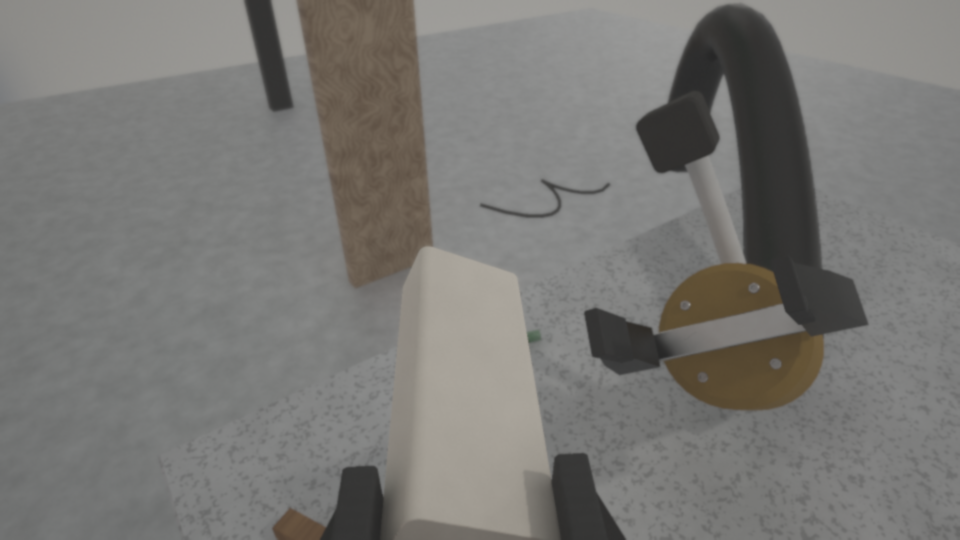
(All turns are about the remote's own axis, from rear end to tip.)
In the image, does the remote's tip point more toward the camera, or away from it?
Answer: Away
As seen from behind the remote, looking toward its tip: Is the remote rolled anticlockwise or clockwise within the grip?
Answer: Clockwise
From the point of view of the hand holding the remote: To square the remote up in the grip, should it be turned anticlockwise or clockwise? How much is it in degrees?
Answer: 24° anticlockwise
